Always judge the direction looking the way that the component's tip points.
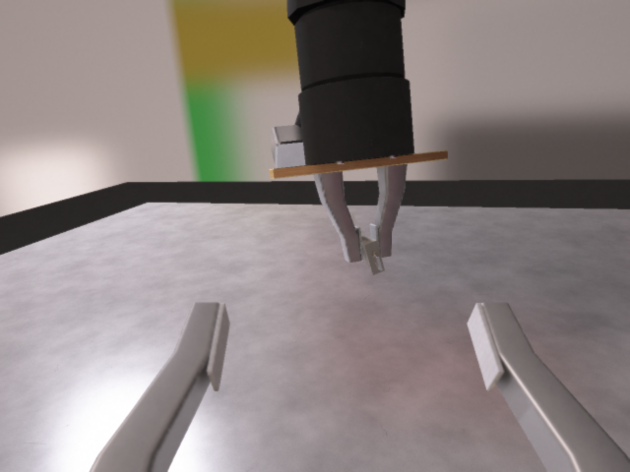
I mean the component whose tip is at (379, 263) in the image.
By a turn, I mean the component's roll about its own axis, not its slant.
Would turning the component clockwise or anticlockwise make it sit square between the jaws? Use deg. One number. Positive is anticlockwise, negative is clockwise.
15

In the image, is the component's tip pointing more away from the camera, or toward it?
toward

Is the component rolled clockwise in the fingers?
yes
